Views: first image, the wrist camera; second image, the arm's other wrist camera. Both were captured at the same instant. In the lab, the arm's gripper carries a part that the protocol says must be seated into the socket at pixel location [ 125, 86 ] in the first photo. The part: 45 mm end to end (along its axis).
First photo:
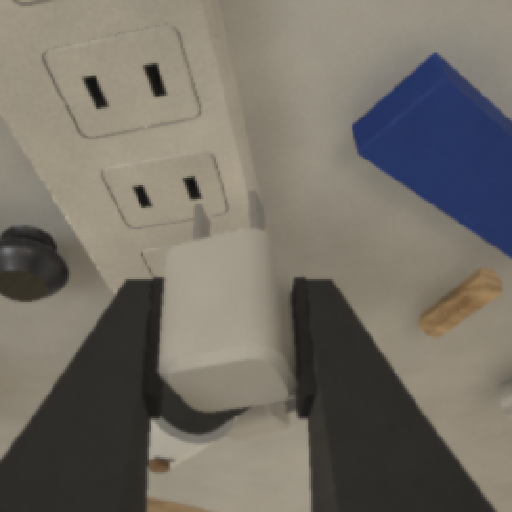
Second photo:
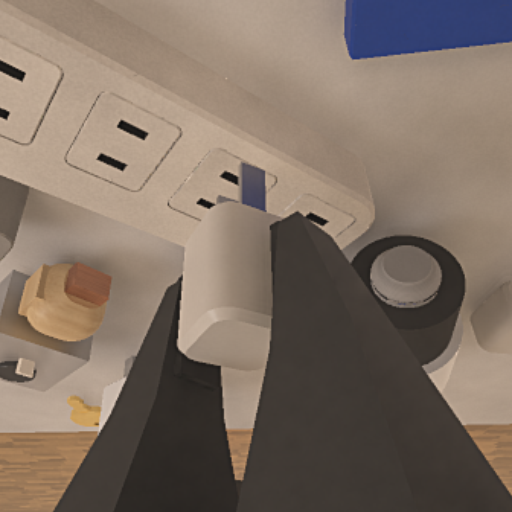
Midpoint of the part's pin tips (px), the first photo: [229, 205]
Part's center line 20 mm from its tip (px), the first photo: [229, 277]
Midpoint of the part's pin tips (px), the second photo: [239, 183]
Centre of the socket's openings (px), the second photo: [122, 146]
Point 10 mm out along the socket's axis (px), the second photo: [117, 173]
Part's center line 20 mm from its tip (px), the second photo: [239, 248]
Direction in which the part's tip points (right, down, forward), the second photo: [0.00, -0.83, 0.56]
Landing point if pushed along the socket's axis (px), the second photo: [238, 149]
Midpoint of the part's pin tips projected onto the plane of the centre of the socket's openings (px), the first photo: [227, 166]
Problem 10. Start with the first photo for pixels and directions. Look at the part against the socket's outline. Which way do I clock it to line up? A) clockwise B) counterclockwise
A
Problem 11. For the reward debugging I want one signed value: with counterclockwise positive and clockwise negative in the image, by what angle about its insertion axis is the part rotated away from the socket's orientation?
8°
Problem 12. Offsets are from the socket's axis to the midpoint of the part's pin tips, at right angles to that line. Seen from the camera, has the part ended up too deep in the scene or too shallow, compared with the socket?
Too deep
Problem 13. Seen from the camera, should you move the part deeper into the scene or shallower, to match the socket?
Shallower
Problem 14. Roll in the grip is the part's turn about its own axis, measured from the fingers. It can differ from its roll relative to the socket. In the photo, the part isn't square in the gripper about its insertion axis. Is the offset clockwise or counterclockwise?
Counterclockwise
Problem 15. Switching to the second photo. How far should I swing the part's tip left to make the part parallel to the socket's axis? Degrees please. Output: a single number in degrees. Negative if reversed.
1
